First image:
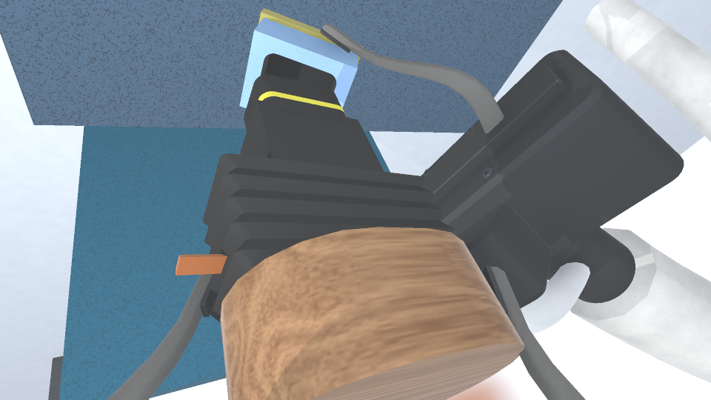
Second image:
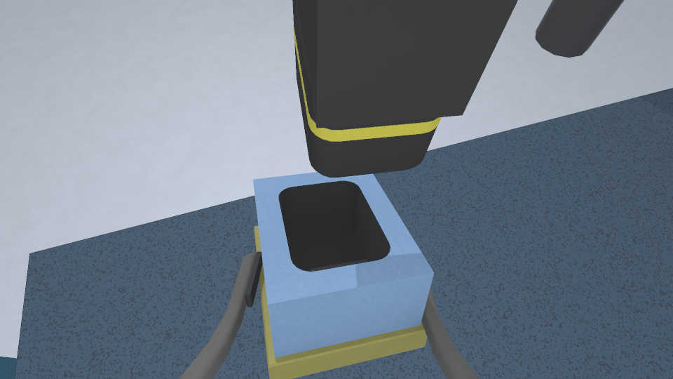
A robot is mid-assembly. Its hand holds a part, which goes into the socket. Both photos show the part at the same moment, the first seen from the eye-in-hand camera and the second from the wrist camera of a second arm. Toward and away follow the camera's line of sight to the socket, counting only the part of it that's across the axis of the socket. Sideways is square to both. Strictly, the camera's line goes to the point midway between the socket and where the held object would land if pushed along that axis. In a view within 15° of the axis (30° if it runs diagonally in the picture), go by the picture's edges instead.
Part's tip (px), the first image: [290, 105]
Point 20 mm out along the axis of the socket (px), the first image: [288, 111]
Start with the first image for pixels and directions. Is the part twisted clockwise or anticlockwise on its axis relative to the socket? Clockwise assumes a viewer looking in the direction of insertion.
Clockwise
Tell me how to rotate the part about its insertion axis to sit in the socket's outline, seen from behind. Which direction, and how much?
Counterclockwise, 4 degrees
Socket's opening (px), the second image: [329, 218]
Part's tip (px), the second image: [355, 116]
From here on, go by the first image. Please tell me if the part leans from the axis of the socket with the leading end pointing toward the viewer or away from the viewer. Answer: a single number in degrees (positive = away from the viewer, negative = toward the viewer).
-3
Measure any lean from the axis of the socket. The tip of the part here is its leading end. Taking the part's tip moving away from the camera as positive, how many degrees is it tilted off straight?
-3°
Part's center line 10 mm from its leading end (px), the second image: [361, 75]
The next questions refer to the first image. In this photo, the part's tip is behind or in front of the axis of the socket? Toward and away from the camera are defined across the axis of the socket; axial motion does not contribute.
In front
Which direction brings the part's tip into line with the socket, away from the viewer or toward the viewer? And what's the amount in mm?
4.7 mm away
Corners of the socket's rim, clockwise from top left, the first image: [266, 50], [339, 76], [323, 121], [255, 98]
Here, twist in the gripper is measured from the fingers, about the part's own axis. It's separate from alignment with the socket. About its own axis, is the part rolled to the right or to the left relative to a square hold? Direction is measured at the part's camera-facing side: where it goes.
Right
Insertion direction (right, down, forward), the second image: [-0.03, 0.82, 0.57]
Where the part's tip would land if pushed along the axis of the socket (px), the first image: [299, 77]
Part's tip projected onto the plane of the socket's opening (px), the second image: [349, 215]
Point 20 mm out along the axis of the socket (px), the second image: [331, 141]
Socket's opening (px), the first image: [296, 88]
